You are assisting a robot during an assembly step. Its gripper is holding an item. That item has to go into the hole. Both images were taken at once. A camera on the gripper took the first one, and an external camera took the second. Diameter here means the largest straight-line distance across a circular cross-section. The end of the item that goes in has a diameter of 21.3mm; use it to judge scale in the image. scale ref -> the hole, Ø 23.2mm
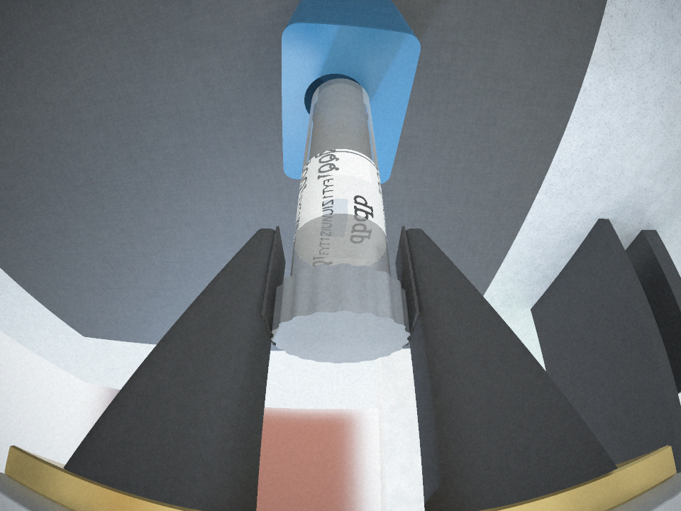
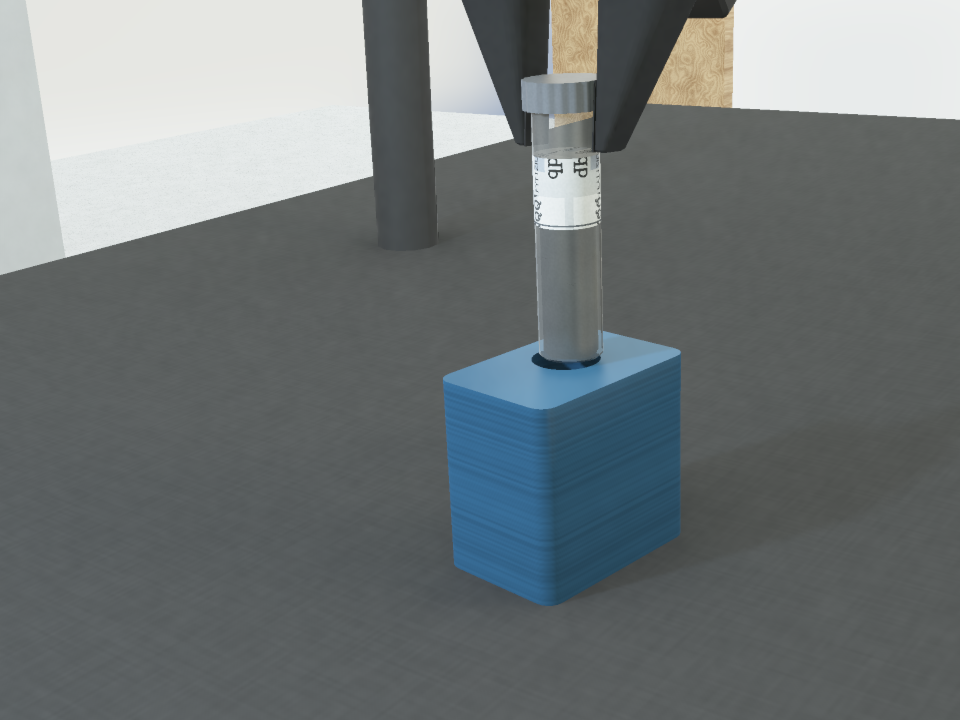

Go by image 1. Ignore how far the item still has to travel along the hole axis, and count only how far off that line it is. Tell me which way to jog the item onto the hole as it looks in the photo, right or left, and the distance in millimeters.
Left, 2.0 millimeters
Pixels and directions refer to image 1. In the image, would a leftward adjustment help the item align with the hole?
Yes
